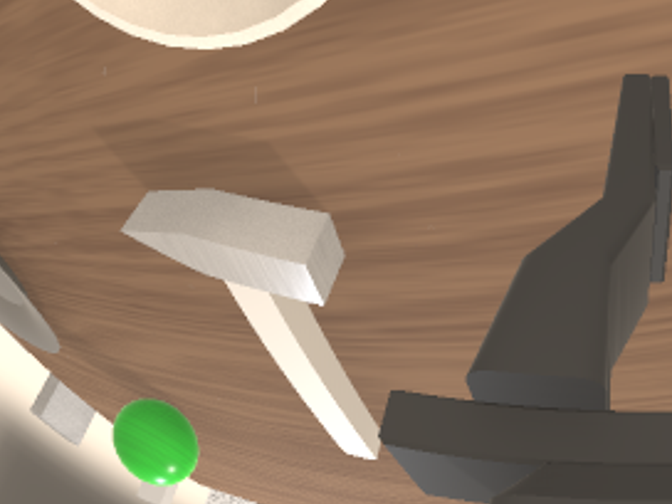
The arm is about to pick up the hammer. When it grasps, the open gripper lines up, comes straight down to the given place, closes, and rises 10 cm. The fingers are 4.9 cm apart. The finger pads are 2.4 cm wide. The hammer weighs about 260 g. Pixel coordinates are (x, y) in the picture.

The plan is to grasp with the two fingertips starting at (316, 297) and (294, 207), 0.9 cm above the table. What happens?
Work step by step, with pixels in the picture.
Way in: clear.
The fingers overlap it by 1.2 cm from their tips.
Width at the pads: 2.3 cm
Once gripped, the pads press on it head-on.
Weight: about 260 g
Center of mass: (250, 262), 2.8 cm horizontally from the middle of where it's gripped
The pads can hold that.
Answer: It's held firmly, and lifts cleanly.
